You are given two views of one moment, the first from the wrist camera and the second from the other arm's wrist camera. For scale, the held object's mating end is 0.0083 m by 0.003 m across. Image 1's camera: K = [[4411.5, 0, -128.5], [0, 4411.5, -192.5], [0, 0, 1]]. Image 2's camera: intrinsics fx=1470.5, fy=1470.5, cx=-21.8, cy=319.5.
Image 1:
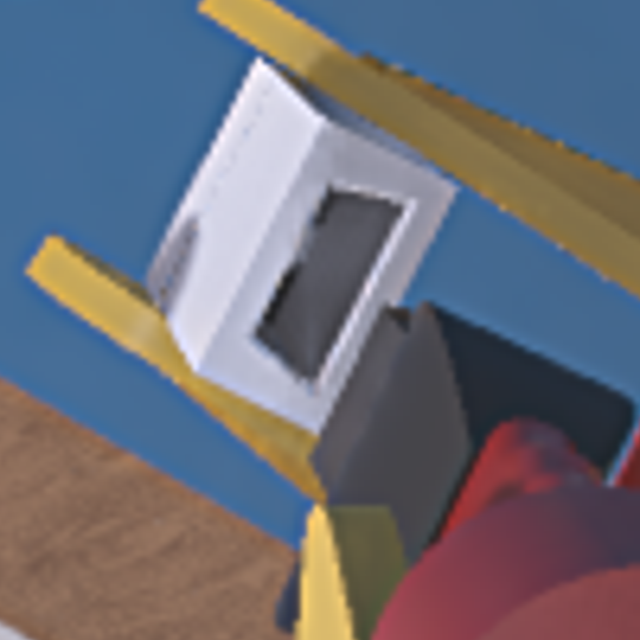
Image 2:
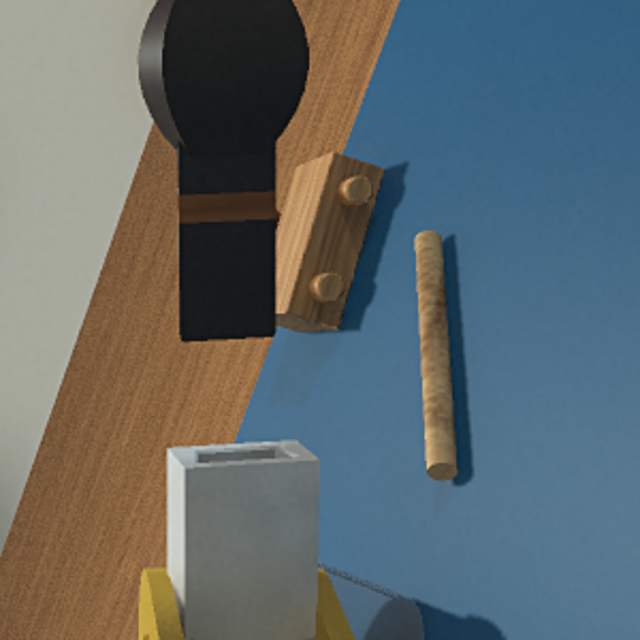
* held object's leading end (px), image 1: (378, 395)
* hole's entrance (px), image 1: (326, 279)
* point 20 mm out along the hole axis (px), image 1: (398, 366)
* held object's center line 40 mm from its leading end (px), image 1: (527, 622)
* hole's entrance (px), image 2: (242, 453)
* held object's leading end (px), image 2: (223, 336)
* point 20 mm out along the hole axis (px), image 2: (243, 227)
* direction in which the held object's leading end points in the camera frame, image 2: [0.03, 0.99, 0.16]
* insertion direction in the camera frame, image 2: [0.03, 0.98, 0.19]
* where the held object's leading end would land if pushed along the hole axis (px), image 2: (222, 461)
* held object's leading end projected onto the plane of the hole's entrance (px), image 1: (340, 346)
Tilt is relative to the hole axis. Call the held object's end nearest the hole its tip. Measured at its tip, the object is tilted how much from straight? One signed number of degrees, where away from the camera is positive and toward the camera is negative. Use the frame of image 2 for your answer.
-1.9°
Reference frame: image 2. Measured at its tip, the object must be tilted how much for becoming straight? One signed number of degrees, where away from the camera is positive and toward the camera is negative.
+1.9°
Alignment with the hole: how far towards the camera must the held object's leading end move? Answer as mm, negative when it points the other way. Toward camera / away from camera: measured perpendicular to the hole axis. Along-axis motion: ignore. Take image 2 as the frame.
-2.4
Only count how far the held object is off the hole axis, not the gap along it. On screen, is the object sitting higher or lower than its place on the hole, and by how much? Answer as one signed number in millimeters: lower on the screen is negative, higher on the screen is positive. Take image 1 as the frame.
-2.8 mm
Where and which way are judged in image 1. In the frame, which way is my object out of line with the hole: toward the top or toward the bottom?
bottom
